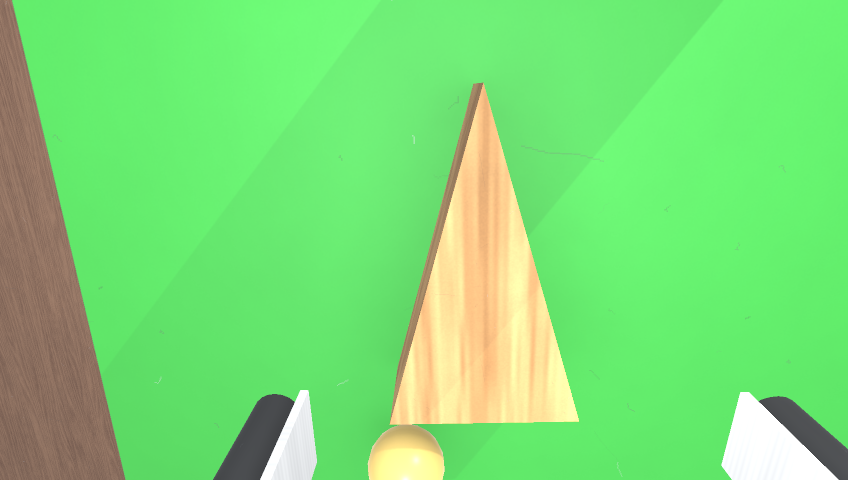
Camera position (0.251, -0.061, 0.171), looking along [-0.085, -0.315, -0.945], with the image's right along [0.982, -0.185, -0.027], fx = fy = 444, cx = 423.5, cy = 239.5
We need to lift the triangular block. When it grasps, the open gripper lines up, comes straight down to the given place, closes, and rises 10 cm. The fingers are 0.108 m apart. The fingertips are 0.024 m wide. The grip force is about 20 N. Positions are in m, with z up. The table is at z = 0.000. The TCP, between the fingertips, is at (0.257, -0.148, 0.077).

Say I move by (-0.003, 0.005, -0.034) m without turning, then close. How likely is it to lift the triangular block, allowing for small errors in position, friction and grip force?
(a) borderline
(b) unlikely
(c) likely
b

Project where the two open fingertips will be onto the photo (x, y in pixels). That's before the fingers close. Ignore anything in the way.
(326, 342) and (654, 342)

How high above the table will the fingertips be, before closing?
0.043 m

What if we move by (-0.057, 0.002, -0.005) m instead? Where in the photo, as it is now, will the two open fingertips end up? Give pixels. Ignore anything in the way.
(123, 433) and (504, 435)

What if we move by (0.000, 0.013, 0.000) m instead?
(299, 384) and (731, 386)

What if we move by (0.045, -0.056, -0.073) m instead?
(483, 396) and (727, 397)

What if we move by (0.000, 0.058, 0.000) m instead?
(243, 218) and (739, 214)

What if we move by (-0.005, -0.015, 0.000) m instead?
(311, 472) and (709, 476)

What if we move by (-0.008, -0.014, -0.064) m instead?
(345, 343) and (609, 344)
